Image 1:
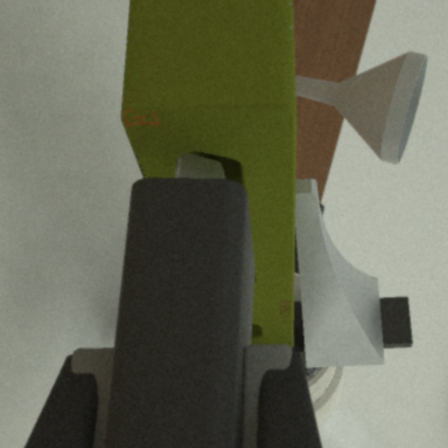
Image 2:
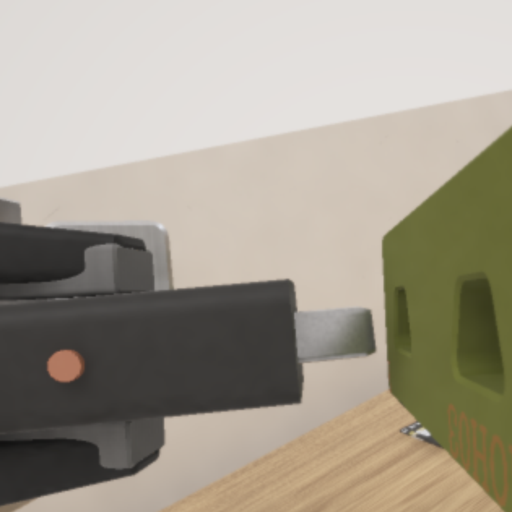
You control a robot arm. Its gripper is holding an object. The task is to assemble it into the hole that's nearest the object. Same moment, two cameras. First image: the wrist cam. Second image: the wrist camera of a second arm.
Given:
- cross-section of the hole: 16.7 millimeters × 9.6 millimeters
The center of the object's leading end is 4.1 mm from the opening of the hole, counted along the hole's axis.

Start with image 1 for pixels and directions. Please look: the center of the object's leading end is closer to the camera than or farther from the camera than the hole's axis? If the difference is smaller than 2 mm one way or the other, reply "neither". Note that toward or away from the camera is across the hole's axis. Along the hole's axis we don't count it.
Closer
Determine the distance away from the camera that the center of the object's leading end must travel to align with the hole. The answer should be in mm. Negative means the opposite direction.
6.8
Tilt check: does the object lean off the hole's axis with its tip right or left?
Right
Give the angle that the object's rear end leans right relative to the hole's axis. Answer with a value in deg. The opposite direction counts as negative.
-3
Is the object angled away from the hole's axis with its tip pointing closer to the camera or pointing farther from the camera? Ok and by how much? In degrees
0°
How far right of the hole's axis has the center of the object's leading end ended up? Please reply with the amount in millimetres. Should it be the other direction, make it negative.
-2.4
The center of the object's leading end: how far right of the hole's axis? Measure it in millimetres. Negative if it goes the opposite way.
-2.4
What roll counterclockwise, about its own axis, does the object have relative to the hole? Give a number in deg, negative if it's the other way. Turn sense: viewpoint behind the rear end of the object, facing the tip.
-1
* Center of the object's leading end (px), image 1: (204, 175)
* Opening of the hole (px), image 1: (217, 179)
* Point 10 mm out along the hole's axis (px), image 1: (216, 224)
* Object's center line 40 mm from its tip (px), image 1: (188, 387)
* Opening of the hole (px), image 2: (400, 320)
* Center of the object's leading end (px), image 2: (370, 329)
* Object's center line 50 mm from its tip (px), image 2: (49, 359)
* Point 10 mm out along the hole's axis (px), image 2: (336, 323)
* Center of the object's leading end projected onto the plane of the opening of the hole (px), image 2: (394, 327)
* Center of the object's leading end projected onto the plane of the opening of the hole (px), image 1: (205, 156)
